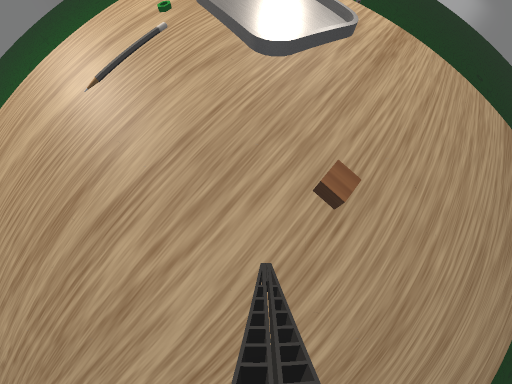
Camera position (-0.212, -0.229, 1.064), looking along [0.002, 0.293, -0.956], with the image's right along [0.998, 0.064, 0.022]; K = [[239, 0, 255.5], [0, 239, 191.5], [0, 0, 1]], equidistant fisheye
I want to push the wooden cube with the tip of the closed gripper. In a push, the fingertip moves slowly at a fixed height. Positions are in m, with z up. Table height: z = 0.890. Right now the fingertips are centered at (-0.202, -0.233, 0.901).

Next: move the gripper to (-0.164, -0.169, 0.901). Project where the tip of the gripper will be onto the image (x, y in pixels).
(321, 183)

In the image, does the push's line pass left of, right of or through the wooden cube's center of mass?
Left of it

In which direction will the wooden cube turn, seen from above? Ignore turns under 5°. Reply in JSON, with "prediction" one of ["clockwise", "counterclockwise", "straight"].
{"prediction": "clockwise"}

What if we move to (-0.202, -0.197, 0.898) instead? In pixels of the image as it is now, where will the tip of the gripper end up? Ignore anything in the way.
(268, 218)

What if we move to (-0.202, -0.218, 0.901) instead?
(266, 247)
